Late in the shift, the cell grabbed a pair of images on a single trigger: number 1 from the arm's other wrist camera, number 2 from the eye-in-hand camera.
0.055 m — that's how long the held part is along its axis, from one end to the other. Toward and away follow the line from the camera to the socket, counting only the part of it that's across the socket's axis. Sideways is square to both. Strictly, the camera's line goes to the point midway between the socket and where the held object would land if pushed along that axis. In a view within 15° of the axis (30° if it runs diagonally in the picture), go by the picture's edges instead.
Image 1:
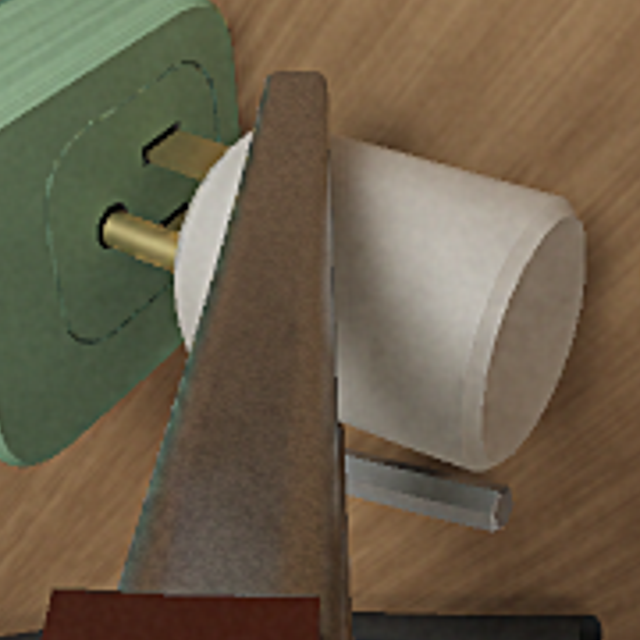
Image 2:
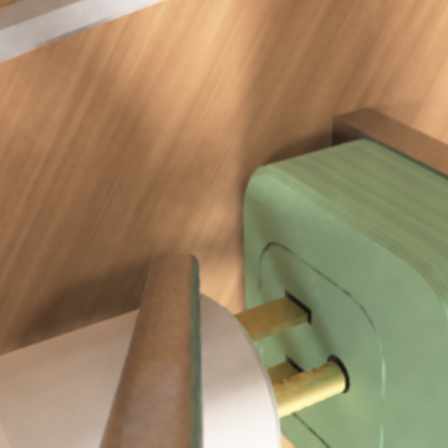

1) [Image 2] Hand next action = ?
It's lined up and straight, so slide it straight in.
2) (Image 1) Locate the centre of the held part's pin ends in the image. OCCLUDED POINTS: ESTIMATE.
(141, 204)
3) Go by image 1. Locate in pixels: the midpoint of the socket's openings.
(142, 203)
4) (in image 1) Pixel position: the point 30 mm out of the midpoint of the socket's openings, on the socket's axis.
(341, 275)
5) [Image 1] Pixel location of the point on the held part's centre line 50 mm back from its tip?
(496, 327)
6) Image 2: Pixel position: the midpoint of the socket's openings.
(316, 355)
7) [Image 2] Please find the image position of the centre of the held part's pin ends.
(316, 356)
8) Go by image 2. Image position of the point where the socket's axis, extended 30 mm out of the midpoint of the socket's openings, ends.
(149, 421)
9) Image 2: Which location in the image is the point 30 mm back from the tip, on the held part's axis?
(149, 422)
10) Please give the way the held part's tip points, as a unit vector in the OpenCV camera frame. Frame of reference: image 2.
[0.86, -0.20, 0.47]
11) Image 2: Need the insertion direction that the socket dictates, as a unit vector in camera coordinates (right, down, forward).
[0.86, -0.20, 0.47]
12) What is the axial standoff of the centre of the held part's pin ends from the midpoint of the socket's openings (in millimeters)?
0.2 mm
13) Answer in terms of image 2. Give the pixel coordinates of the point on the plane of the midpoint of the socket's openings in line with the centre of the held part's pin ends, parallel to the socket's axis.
(317, 356)
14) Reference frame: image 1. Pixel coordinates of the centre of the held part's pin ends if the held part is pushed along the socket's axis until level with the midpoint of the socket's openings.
(140, 204)
